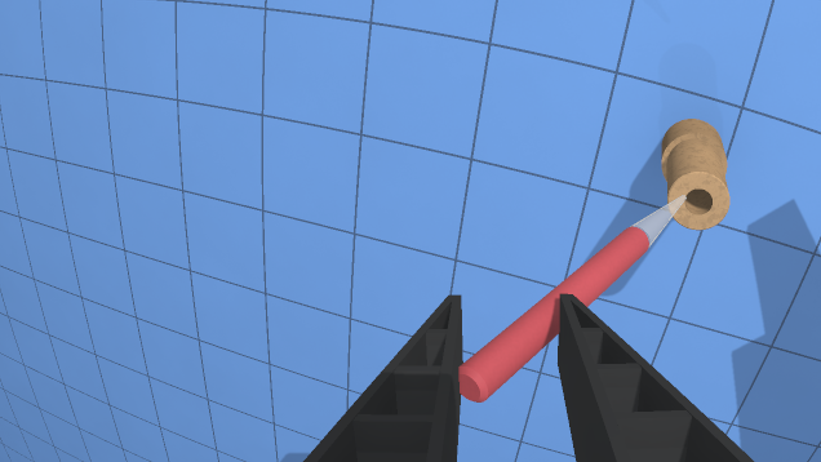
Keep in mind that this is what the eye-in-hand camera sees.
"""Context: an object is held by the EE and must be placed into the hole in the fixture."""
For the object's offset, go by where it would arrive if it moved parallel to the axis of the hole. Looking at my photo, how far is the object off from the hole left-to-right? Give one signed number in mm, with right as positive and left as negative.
-4 mm

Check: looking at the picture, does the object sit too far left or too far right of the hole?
Too far left

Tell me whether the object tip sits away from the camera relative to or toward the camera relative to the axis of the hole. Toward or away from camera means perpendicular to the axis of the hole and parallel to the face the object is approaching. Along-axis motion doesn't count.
Toward

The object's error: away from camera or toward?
Toward the camera.

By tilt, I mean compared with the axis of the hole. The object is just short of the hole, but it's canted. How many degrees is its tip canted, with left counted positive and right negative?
-23°

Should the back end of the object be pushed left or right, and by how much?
Right, 23°
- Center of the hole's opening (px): (698, 201)
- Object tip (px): (684, 197)
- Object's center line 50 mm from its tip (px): (605, 267)
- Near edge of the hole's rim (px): (697, 188)
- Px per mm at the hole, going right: 3.1
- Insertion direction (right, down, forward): [0.25, -0.53, 0.81]
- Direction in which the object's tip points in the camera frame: [0.61, -0.45, 0.65]
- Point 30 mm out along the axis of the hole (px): (703, 244)
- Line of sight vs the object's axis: 29°
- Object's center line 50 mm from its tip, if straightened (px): (688, 283)
